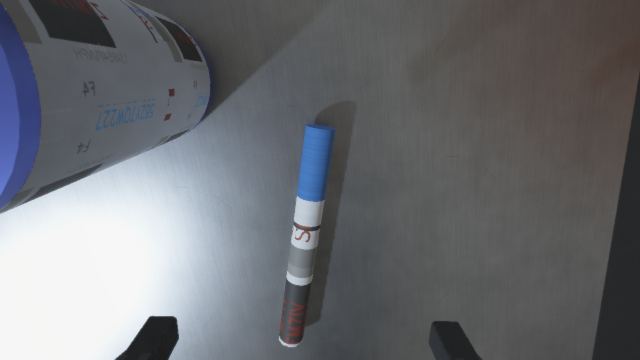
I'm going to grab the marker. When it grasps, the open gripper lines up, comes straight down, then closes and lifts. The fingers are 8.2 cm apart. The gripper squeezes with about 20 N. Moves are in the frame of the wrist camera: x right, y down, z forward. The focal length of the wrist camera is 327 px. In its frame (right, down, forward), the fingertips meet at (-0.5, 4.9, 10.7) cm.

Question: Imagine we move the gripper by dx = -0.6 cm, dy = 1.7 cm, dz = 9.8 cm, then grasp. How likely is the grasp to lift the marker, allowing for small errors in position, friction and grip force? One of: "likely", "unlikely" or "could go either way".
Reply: likely

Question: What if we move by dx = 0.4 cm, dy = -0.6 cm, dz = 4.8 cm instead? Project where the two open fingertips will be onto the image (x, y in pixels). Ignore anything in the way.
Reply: (232, 269) and (405, 273)

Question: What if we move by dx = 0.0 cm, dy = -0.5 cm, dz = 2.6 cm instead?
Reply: (206, 286) and (408, 290)

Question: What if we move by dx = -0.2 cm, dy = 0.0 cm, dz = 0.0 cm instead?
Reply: (171, 327) and (422, 332)
